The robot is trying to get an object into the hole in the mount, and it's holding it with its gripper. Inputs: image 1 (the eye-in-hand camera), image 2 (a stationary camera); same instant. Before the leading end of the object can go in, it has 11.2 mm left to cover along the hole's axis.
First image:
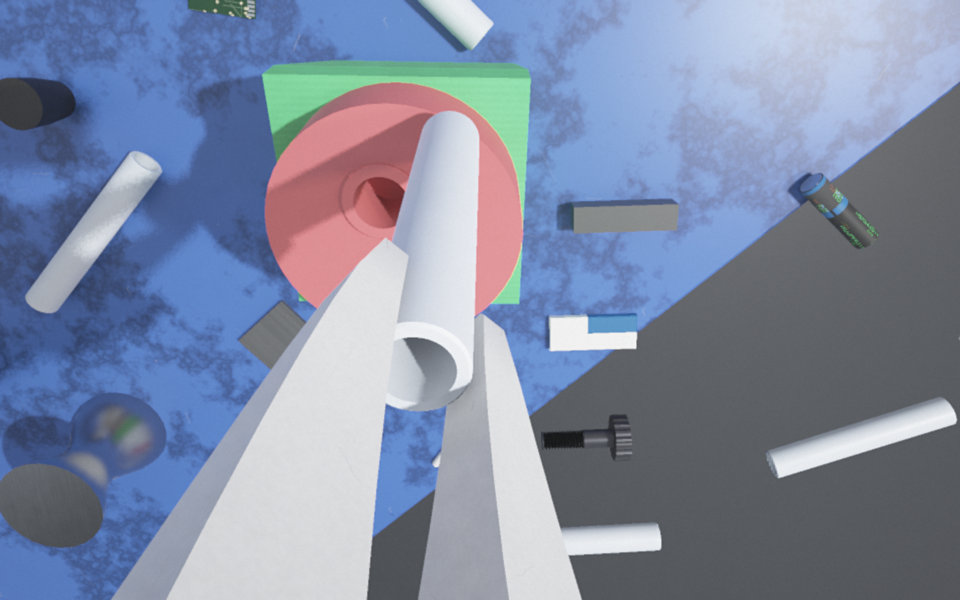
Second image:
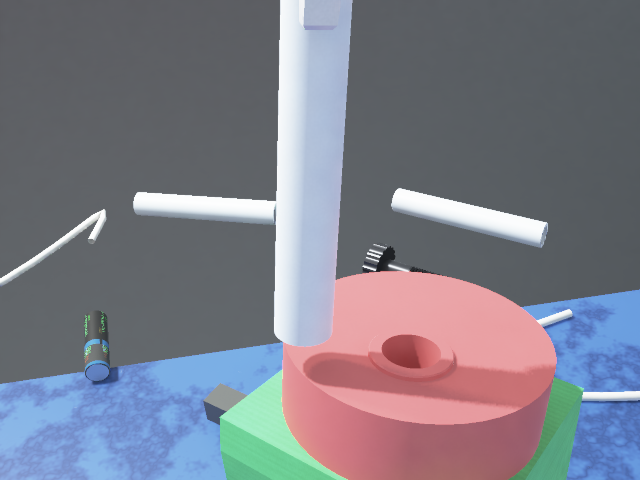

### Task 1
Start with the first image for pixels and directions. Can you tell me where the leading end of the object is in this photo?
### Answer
[450, 140]

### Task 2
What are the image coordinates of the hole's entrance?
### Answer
[381, 203]

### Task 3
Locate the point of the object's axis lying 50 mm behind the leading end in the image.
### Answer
[440, 207]

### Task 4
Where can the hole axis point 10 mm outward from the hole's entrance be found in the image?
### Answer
[377, 215]

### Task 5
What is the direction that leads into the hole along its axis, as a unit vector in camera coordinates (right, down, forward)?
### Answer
[0.00, -0.53, 0.85]

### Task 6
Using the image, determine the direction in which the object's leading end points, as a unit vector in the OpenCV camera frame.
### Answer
[0.00, -0.53, 0.85]

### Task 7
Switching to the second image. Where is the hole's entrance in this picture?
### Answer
[411, 350]

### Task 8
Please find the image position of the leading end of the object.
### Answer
[303, 330]

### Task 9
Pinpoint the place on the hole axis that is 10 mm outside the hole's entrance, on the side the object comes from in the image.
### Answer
[414, 324]

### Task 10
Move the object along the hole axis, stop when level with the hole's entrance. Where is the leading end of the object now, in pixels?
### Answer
[301, 360]

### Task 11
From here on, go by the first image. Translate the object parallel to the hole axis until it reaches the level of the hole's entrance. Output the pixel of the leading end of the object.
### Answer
[451, 128]

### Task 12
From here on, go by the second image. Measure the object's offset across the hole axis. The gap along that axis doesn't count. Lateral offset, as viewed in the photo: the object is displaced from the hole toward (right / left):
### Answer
Left

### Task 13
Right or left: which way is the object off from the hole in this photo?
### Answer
It's off to the left.

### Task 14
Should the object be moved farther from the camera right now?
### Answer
Yes

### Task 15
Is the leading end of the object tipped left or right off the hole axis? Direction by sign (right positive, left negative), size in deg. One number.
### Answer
0

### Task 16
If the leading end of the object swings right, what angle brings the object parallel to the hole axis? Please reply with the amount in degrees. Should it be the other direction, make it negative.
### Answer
0

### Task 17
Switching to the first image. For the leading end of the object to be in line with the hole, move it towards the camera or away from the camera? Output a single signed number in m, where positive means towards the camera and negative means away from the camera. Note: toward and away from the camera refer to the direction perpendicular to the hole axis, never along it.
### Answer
-0.032
